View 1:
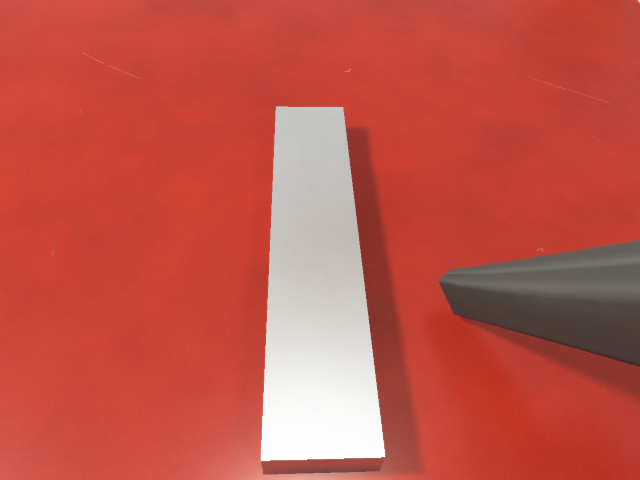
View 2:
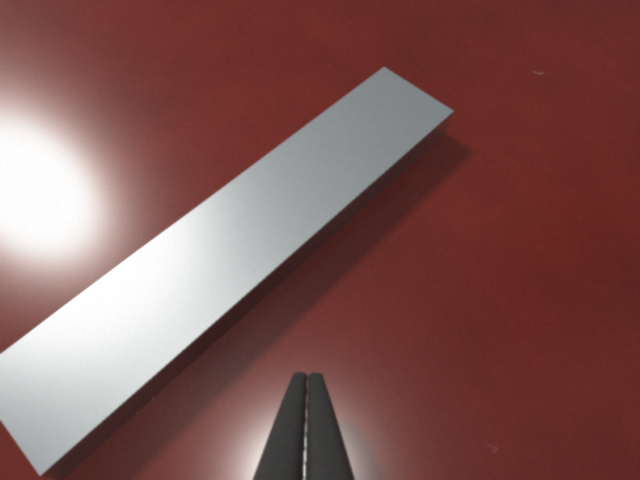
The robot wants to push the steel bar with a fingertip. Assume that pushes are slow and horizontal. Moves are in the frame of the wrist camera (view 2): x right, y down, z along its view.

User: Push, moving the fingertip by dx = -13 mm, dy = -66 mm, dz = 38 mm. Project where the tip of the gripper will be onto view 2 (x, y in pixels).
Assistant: [271, 164]

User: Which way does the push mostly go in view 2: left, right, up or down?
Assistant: up

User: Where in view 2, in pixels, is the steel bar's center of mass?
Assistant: [256, 230]

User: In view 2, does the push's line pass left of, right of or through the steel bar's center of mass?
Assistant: Right of it

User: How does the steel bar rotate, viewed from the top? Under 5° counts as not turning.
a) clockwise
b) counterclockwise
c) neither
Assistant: b

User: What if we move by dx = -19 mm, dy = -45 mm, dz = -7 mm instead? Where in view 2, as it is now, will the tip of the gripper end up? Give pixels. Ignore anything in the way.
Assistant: [230, 221]
